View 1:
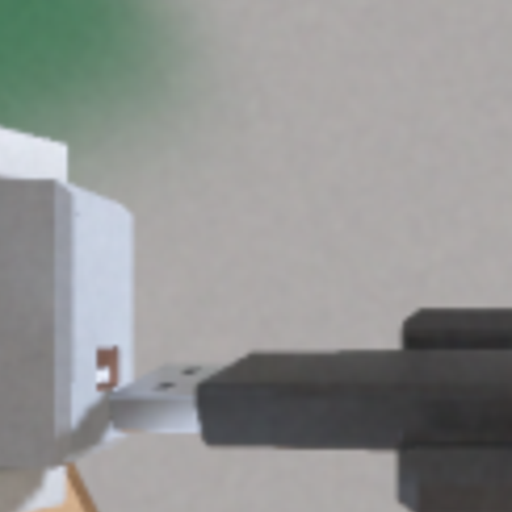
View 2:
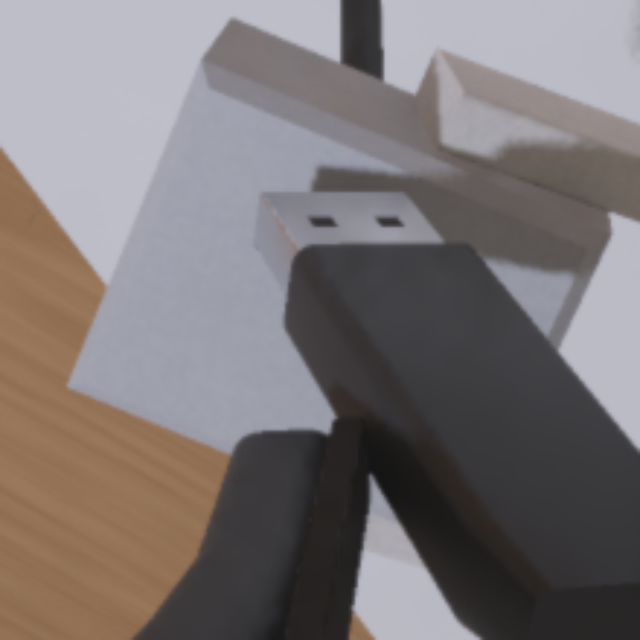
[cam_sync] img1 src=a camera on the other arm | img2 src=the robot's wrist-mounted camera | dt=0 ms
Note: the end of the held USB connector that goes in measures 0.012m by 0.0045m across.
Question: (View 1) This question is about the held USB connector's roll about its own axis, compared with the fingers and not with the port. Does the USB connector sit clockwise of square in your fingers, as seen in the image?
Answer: Yes
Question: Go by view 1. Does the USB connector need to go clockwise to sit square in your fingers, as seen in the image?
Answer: No
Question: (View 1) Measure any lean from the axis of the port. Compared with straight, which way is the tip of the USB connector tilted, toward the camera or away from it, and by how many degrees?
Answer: Away from the camera, 24°
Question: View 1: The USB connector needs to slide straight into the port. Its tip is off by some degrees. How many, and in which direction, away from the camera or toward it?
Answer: 24 degrees, away from the camera.
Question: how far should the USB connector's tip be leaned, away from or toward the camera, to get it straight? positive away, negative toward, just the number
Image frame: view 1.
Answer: -24°
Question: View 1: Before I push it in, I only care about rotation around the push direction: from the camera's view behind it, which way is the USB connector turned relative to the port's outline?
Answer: Counterclockwise
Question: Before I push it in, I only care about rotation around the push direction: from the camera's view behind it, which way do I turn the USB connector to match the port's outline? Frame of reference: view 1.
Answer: Clockwise
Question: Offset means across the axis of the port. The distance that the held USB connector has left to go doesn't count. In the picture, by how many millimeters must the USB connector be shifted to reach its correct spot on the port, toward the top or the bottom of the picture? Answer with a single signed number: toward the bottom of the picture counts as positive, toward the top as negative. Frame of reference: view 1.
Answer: -3 mm
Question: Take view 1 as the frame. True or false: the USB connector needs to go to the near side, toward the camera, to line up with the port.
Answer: True
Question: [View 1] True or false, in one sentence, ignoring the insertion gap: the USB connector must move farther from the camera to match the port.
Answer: False, it must not move farther from the camera.
